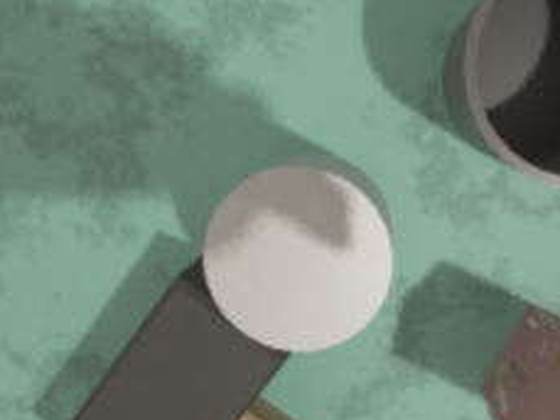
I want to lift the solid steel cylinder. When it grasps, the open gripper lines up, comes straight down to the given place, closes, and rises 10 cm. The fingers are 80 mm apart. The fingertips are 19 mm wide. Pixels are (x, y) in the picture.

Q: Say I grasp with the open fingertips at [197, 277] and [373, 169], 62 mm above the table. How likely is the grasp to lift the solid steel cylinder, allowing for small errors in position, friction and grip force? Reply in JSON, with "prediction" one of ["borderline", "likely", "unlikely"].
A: {"prediction": "borderline"}
